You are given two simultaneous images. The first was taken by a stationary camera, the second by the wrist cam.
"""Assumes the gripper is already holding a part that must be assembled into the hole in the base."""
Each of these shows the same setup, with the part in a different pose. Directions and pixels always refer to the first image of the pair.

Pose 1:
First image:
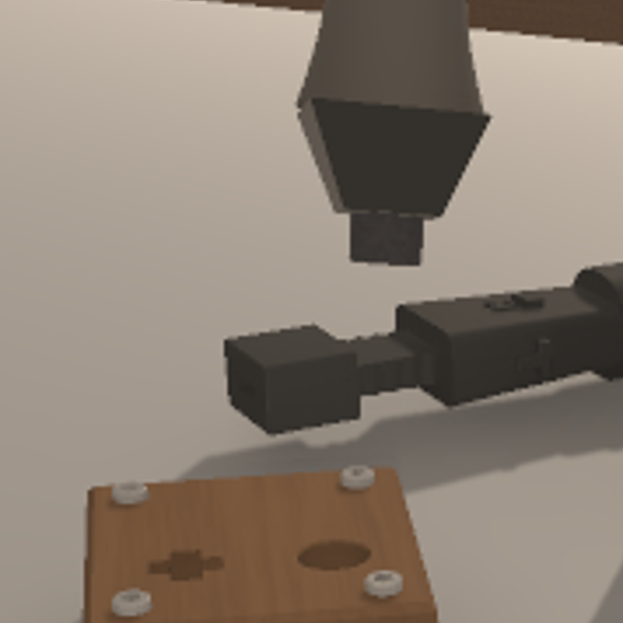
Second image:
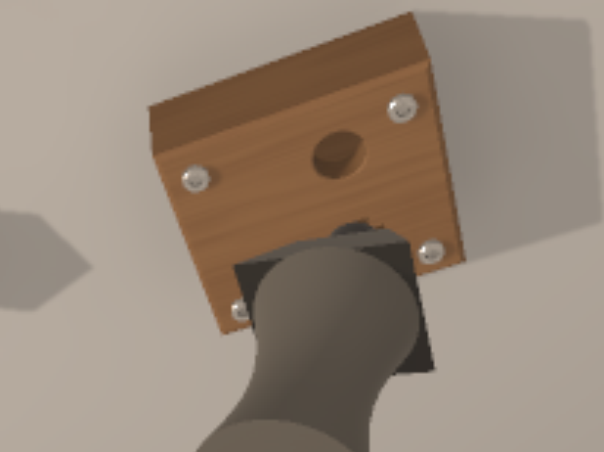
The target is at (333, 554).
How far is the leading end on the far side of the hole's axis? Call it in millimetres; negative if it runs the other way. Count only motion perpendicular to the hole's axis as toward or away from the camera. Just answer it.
1.5

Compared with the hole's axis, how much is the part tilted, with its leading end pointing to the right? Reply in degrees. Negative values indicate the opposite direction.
-6

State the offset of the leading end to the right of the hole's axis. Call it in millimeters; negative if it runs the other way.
8.0

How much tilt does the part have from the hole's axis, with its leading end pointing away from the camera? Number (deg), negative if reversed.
-18

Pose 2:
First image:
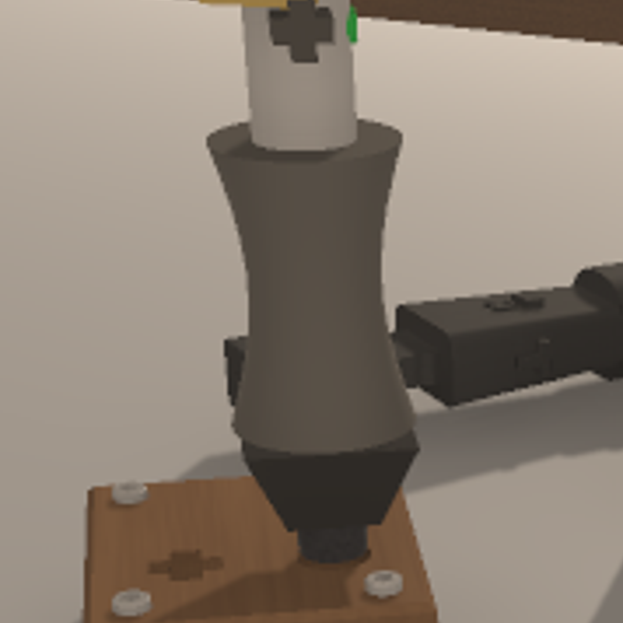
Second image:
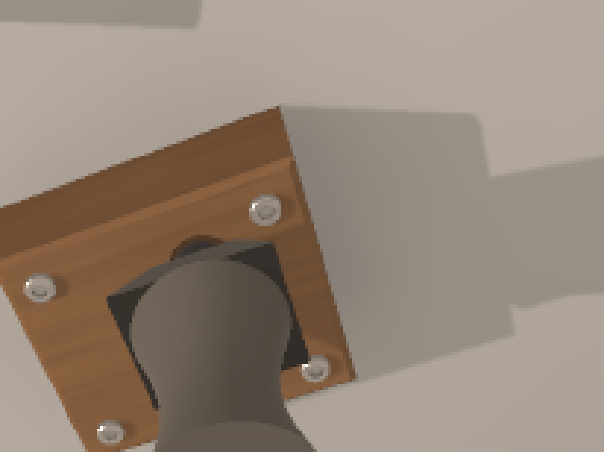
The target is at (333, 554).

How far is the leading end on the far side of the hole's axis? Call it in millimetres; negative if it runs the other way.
0.0

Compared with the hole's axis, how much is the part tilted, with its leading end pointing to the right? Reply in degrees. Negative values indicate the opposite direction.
0

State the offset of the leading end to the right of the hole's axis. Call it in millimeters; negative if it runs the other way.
0.1

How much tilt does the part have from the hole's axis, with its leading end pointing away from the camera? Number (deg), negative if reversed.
0

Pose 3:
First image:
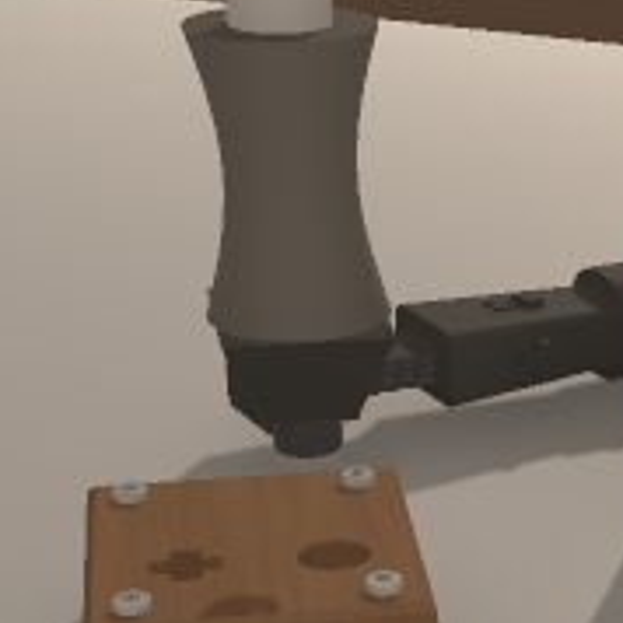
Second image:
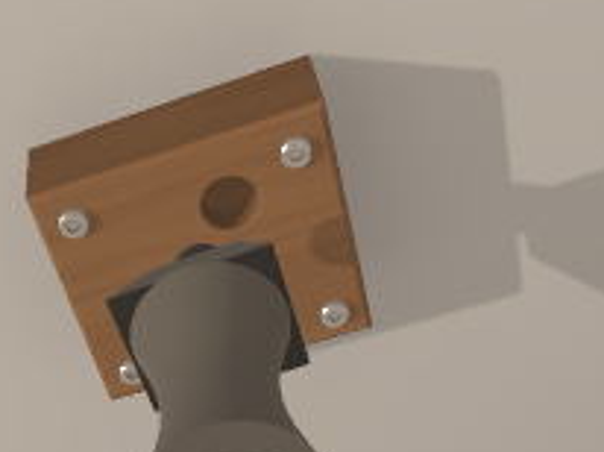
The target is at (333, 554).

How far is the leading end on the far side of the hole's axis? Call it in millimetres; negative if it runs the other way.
5.7

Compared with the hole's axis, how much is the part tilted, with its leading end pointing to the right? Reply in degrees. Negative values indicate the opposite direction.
0

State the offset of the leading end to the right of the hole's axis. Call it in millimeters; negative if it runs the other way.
-2.0

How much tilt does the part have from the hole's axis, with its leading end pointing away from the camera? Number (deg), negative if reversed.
0
